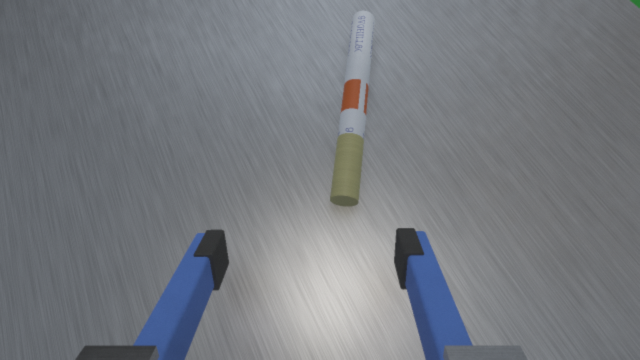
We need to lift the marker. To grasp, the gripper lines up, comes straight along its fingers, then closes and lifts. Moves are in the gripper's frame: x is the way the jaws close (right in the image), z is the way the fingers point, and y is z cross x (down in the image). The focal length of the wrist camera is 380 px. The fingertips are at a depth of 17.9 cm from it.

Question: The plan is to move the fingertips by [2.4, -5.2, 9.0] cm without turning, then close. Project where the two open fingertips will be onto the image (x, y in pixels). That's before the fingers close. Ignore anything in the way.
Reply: [289, 93] and [415, 91]

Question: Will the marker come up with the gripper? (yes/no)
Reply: yes
